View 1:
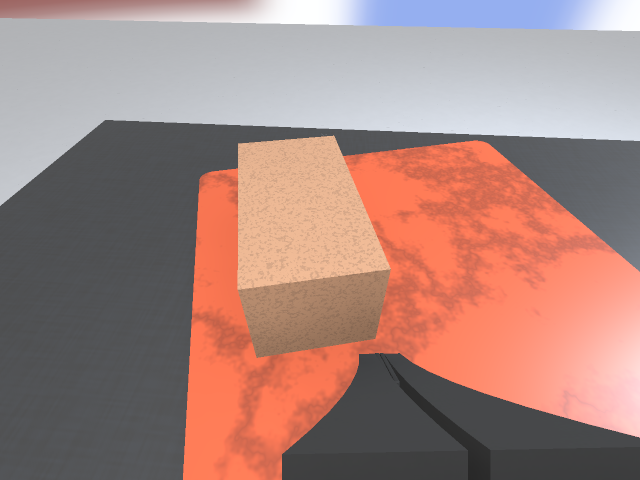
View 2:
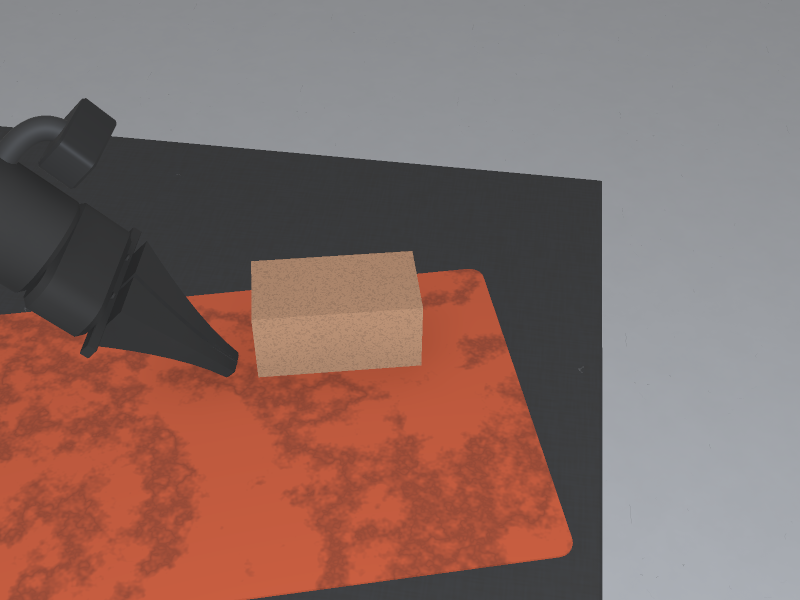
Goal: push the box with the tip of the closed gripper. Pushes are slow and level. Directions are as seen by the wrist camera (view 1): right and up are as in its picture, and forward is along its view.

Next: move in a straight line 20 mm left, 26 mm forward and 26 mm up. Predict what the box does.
It slides along with almost no turn.
